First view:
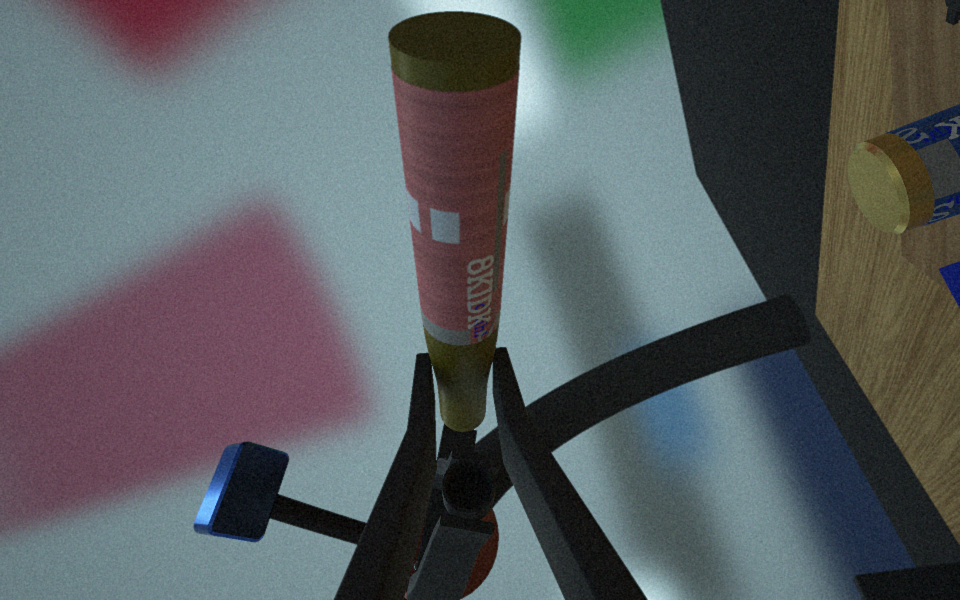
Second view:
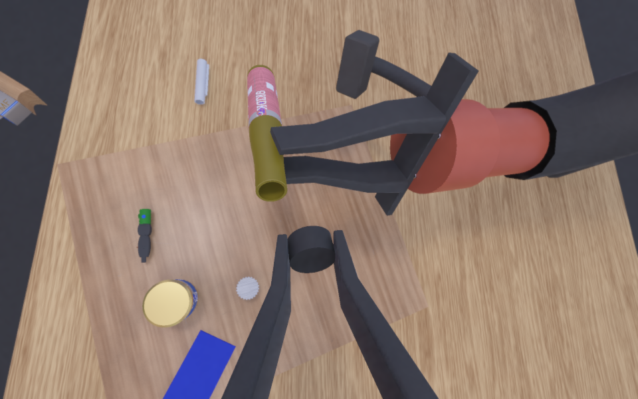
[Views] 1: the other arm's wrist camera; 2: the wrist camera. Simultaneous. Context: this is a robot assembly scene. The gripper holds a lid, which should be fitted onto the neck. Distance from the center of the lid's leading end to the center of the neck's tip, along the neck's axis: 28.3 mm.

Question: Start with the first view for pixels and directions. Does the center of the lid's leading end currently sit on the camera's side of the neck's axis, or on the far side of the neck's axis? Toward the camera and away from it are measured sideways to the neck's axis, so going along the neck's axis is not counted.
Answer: Camera's side
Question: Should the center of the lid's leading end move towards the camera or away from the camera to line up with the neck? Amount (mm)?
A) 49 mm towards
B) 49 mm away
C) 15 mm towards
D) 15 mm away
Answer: D
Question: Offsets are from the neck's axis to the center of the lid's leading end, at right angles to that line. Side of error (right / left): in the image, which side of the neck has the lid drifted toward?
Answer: Right
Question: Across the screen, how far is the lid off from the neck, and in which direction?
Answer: 2 mm to the right
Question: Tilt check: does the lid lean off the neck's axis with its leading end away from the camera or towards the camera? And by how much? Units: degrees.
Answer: 0°
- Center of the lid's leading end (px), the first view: [468, 484]
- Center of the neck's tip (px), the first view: [463, 410]
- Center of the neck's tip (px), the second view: [271, 191]
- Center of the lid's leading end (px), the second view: [309, 239]
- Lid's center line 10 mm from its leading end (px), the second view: [312, 258]
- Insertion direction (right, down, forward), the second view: [-0.17, -0.73, 0.66]
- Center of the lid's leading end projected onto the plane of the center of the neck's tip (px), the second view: [300, 193]
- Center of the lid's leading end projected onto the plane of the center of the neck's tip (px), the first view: [468, 452]
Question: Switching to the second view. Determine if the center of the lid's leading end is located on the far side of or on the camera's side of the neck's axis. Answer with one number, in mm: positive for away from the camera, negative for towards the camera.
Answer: 4
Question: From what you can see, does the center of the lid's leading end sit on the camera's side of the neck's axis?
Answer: No
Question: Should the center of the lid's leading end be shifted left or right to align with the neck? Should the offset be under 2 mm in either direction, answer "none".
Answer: Left
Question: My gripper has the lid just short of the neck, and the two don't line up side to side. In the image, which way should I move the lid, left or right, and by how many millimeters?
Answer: Left, 14 mm
